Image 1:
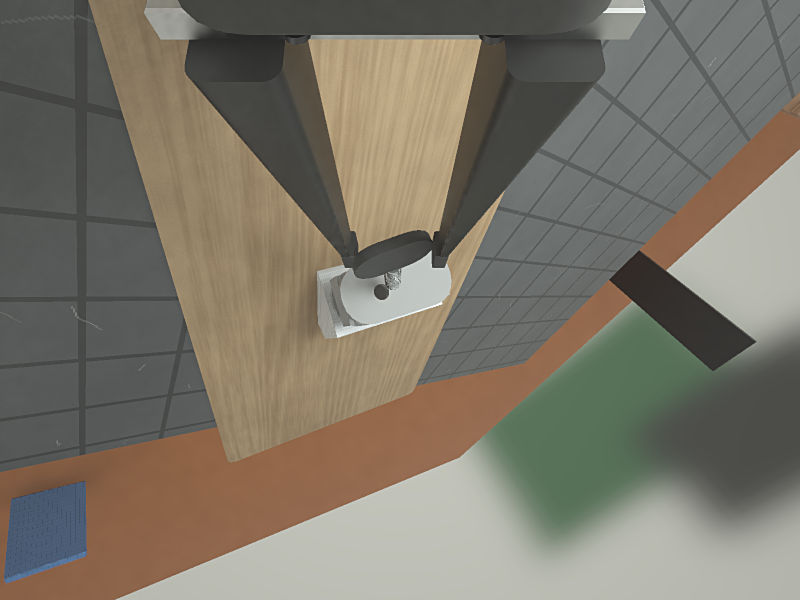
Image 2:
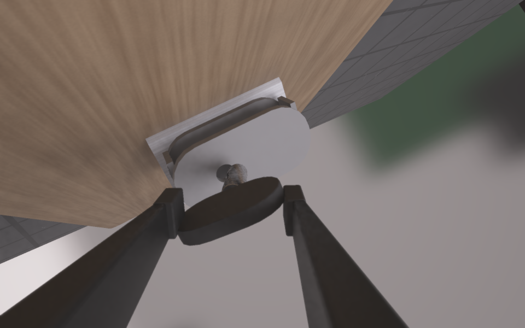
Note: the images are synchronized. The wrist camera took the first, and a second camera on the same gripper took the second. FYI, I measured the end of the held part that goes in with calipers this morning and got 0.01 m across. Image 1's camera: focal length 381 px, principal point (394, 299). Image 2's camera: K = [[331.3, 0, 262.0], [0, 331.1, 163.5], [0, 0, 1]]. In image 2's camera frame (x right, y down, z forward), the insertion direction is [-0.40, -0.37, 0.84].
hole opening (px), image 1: (381, 292)
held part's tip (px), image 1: (392, 282)
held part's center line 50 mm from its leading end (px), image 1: (392, 251)
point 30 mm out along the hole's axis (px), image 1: (400, 285)
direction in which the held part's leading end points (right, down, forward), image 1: [0.00, 0.27, 0.96]
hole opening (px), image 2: (225, 173)
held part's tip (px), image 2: (237, 172)
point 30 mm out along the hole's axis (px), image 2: (245, 199)
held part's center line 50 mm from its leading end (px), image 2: (228, 214)
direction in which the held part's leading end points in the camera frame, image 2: [0.00, -0.27, 0.96]
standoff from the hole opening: 11.0 mm
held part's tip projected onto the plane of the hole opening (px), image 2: (230, 164)
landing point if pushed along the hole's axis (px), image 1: (386, 285)
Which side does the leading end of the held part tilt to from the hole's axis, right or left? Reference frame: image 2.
right
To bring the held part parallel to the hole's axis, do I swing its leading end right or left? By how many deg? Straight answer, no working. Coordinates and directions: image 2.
left, 23°
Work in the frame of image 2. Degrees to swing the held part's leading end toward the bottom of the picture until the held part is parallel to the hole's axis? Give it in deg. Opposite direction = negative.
-8
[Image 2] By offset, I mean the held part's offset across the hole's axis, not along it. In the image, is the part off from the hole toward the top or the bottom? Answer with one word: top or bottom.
top
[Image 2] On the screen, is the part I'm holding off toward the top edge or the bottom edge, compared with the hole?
top
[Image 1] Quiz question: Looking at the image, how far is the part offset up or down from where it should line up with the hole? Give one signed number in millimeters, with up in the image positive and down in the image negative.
+2.9 mm
